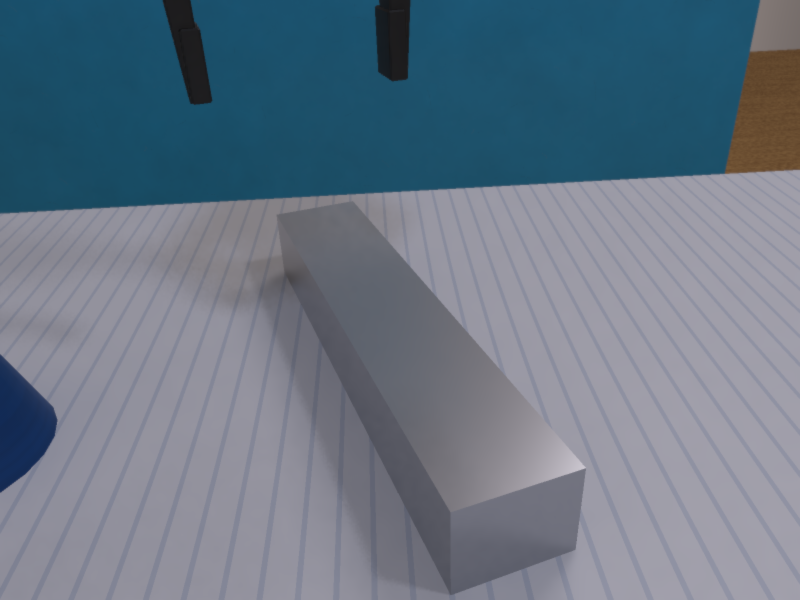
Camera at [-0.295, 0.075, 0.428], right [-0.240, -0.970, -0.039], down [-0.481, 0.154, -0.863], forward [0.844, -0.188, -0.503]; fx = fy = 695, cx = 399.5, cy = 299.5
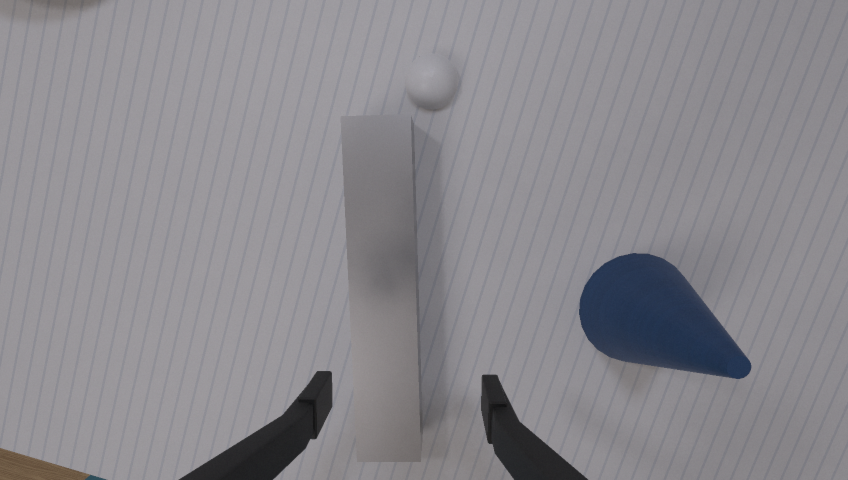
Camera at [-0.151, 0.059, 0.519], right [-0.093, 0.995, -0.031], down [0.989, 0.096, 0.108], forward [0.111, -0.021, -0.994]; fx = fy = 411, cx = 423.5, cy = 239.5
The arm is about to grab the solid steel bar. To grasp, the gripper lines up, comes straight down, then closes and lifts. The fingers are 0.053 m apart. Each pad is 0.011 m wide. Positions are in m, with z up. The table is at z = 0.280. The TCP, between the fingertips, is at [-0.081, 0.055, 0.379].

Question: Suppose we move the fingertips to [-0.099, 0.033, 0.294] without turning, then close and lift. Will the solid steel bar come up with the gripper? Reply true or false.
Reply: true

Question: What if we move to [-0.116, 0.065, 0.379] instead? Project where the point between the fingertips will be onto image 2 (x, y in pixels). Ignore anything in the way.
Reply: [445, 298]

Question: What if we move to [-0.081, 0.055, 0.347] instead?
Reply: [412, 355]

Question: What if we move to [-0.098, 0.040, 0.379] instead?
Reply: [369, 340]
